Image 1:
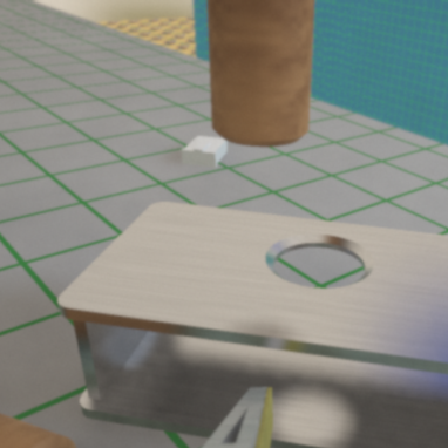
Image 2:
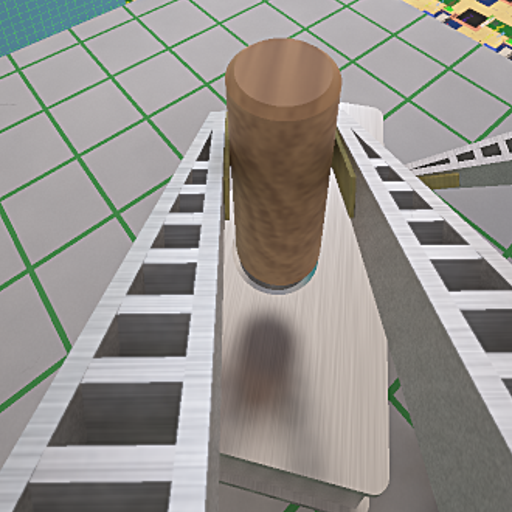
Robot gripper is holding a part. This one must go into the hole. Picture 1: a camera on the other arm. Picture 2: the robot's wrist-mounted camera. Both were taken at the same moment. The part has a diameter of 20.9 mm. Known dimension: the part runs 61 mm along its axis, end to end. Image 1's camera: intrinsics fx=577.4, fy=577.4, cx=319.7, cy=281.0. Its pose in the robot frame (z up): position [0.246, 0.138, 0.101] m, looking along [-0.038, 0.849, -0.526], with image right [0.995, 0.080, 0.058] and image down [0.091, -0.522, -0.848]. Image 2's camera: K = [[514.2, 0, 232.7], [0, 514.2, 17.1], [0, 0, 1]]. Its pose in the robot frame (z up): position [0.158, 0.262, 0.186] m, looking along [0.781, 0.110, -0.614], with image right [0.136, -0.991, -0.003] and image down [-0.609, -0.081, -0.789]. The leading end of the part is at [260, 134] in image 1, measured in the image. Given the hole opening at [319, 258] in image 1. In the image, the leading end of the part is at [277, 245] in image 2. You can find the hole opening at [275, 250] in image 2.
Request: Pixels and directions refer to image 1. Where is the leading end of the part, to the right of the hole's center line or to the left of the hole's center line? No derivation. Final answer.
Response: left
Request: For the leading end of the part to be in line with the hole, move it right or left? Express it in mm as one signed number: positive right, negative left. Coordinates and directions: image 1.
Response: 14.6
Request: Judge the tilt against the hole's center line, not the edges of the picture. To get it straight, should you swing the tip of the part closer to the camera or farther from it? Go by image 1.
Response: farther
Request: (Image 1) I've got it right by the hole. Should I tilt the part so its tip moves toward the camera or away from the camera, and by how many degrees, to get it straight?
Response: Tip away from the camera, 2°
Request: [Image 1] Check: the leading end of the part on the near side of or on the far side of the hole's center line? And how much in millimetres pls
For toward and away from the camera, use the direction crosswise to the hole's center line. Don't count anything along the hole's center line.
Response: far side, 1.3 mm
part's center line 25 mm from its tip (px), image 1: [261, 9]
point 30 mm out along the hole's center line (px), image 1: [327, 139]
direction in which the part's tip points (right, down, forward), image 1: [-0.05, 0.87, 0.50]
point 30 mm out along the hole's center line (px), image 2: [280, 194]
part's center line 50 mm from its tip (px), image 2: [281, 111]
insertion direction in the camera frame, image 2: [0.00, 0.79, 0.61]
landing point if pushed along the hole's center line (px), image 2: [272, 299]
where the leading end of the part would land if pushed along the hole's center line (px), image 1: [260, 254]
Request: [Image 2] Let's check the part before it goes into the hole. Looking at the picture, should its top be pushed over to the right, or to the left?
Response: Right
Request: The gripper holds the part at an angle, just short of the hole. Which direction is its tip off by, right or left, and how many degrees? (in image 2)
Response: Right, 2 degrees
